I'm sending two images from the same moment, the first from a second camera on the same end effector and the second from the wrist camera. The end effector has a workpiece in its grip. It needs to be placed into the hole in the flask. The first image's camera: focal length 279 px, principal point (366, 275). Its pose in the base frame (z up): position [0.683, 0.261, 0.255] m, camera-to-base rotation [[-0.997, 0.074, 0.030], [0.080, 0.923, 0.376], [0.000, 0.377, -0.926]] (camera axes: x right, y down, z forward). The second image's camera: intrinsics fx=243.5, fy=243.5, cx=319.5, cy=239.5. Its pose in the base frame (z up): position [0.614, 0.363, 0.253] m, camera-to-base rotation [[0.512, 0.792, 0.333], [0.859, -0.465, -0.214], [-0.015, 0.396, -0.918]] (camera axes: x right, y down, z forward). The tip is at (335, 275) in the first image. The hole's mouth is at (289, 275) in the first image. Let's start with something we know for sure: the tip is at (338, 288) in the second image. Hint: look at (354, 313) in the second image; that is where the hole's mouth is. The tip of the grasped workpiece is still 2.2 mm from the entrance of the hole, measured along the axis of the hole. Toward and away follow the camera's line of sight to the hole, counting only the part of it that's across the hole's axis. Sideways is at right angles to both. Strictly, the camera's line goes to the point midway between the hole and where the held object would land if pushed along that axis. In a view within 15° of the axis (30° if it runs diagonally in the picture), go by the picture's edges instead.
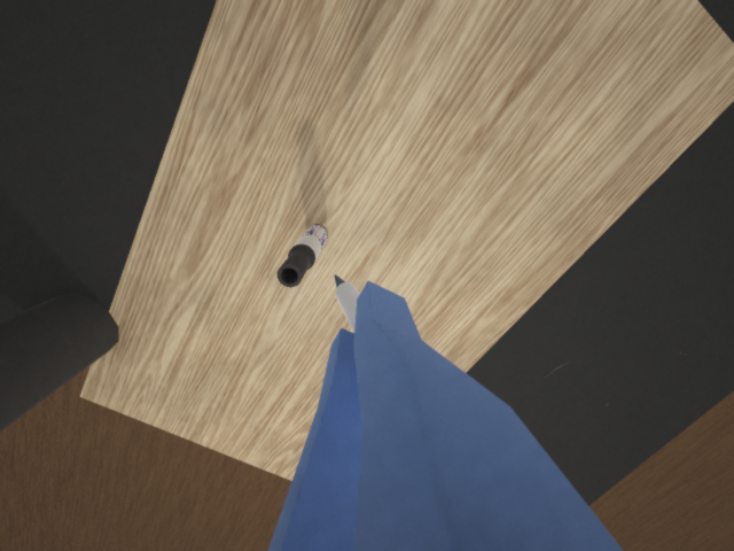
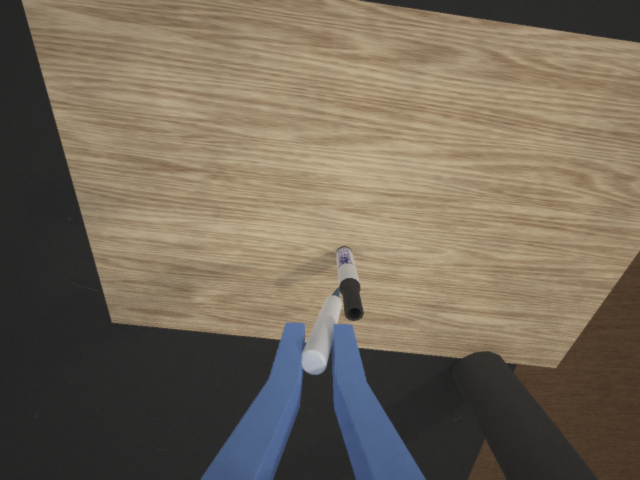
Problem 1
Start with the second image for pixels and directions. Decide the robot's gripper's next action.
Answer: Tilt the workpiece's back end 8° right and 15° away from the camera, pivoting on its tip. Shift the workpiece 9.1 mm right and 25.9 mm away from the camera. Then slide it straight in.
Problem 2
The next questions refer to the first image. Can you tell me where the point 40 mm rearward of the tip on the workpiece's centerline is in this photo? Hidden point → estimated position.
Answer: (352, 303)
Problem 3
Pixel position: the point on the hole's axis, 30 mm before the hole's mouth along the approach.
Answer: (273, 299)
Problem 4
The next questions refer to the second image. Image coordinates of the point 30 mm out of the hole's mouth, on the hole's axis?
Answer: (359, 344)
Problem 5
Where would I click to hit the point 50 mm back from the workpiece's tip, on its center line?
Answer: (326, 321)
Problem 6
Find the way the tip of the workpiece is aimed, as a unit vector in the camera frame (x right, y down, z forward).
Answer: [0.19, -0.16, 0.97]
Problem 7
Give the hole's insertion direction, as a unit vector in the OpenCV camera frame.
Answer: [0.01, -0.40, 0.92]
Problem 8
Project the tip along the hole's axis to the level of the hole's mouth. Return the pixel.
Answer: (338, 286)
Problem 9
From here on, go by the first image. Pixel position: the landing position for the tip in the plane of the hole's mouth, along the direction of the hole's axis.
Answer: (335, 274)
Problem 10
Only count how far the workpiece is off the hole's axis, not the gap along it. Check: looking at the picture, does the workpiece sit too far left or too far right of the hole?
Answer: Too far right
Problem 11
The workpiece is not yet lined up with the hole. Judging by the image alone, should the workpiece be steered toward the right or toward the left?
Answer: Toward the left
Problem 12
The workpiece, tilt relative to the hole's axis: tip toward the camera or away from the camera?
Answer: away
